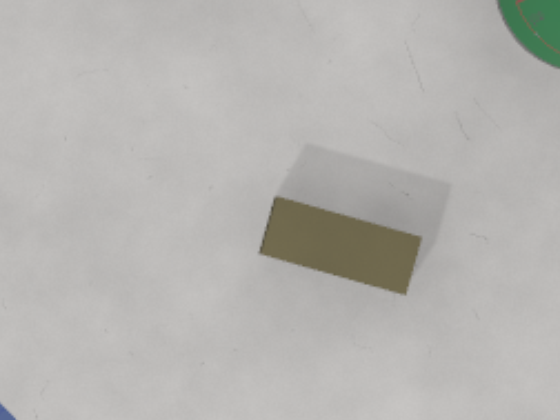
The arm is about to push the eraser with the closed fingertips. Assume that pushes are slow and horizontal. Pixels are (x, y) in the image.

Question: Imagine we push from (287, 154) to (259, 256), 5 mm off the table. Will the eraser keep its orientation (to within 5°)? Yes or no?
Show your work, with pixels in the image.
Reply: In the image, it goes mostly down.
The center of mass is at (339, 245).
The push's line passes left of the center of mass.
Pushing down, left of the center of mass, turns it counterclockwise.
Answer: No
